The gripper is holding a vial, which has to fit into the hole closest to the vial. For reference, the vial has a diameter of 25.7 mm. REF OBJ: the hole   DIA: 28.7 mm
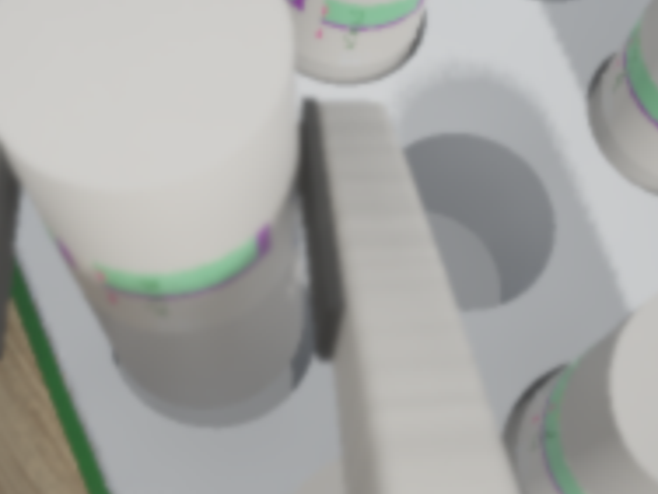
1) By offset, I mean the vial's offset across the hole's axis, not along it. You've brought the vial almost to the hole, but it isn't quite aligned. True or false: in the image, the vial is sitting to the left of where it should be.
True
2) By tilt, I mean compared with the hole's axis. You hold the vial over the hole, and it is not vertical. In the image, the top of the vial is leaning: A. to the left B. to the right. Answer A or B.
A
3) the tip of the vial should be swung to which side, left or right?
left
